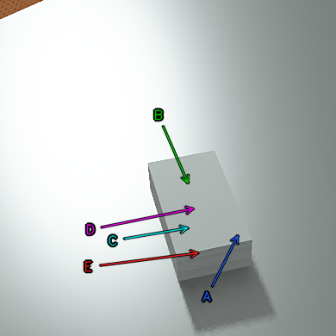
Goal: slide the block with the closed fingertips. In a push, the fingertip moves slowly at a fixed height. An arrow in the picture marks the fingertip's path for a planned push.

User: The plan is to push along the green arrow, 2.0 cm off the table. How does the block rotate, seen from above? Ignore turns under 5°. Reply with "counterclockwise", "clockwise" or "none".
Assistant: none
